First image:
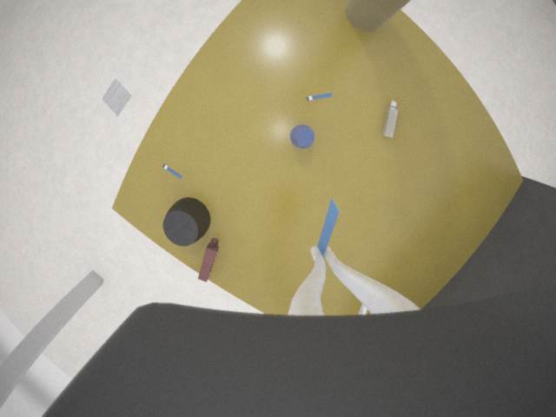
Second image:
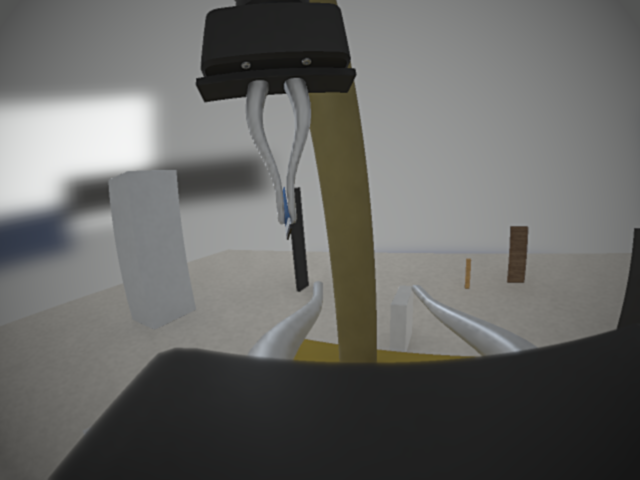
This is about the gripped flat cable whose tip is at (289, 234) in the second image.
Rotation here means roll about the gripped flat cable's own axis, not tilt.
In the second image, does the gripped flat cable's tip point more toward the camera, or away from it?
Toward

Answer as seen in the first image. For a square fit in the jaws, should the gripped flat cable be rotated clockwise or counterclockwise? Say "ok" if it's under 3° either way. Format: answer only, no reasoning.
Clockwise

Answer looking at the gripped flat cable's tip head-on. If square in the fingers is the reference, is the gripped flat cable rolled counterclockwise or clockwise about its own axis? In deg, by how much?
Clockwise, 17°

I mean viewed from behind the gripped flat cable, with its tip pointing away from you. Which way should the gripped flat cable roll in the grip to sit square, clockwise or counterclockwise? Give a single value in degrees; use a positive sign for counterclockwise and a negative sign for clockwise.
-17
